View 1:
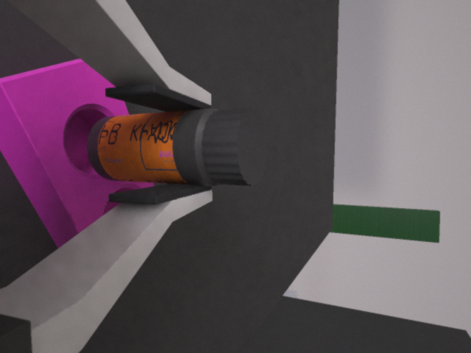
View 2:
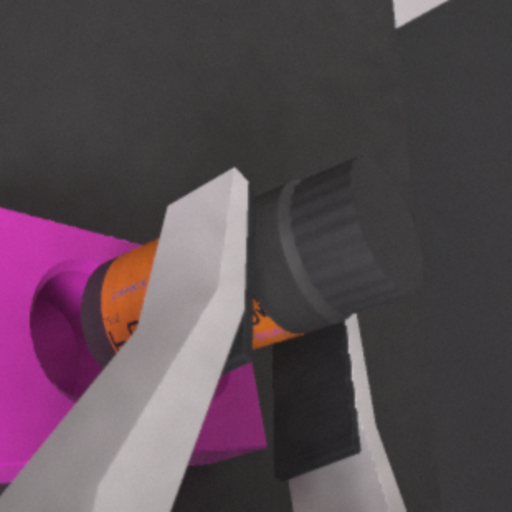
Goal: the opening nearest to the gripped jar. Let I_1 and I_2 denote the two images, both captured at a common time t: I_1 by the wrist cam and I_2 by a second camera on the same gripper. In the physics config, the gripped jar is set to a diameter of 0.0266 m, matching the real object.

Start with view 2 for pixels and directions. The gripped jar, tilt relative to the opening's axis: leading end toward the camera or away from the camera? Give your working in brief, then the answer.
If it were straight, the gripped jar would be seen about 49° from end-on
It's seen about 47° from end-on
Its rear end leans 49 - 47 = 2° toward the camera, so its leading end points away from the camera
Final answer: away

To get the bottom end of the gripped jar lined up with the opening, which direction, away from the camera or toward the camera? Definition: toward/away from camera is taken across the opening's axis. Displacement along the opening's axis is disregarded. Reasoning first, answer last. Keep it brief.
View 2: leading end at [122, 322], opening at [90, 329]
View 1: leading end at [111, 148], opening at [97, 141]
Let g be the gap along the axis, d the offset away from view 2's camera, and s the offset downward in view 2
s ≈ 1.2 mm
In view 2 it looks 6.7 mm out along the axis: 0.72 g + 0.69 d = 6.7
In view 1 it looks 3.1 mm across the axis (down is positive): 0.71 d + 0.7 s = 3.1
Solving: g = 6.3 mm, d = 3.2 mm
Final answer: toward

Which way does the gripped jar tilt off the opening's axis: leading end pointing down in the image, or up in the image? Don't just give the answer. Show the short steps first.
Leading end at [122, 322]
50 mm back along its center line: [316, 249]
If it were straight, that would be at [317, 239]
The difference has a component of 9.4 px down in the image
At about 5.55 px/mm, that's 9.4 / 5.55 = 1.7 mm
Its rear end leans asin(1.7 / 50) = 2° that way, so its leading end points up in the image
Final answer: up
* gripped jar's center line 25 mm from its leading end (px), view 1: [158, 148]
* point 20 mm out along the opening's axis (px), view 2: [159, 299]
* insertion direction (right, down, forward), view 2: [-0.81, 0.43, 0.41]
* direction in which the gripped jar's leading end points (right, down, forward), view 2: [-0.80, 0.40, 0.44]
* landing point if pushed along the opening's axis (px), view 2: [101, 331]
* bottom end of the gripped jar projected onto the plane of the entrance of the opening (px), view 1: [100, 149]

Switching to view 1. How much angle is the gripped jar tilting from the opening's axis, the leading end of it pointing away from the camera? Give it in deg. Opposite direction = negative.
+3

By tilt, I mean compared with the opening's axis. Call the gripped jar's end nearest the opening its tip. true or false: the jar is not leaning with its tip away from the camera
false
